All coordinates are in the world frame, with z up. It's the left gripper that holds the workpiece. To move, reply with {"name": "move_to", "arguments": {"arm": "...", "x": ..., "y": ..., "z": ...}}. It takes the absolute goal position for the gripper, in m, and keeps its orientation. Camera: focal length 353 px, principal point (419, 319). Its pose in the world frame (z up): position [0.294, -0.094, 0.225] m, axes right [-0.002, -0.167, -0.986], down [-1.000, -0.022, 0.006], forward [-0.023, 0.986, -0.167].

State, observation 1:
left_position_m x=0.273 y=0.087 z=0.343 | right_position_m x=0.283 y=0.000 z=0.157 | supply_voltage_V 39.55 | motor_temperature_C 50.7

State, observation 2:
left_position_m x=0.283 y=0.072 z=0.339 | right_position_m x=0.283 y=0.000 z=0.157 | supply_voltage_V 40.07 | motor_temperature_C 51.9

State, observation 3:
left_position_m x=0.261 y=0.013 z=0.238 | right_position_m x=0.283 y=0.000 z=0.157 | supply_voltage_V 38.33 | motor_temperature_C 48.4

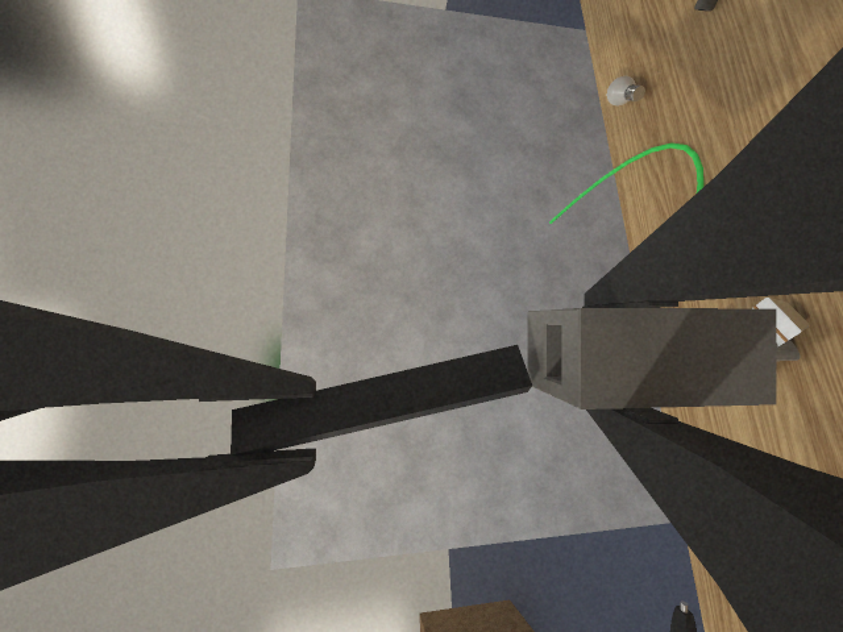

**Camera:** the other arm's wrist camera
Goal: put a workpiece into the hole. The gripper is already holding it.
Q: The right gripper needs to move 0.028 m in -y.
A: {"name": "move_to", "arguments": {"arm": "right", "x": 0.283, "y": -0.028, "z": 0.157}}
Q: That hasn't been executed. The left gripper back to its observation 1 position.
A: {"name": "move_to", "arguments": {"arm": "left", "x": 0.273, "y": 0.087, "z": 0.343}}
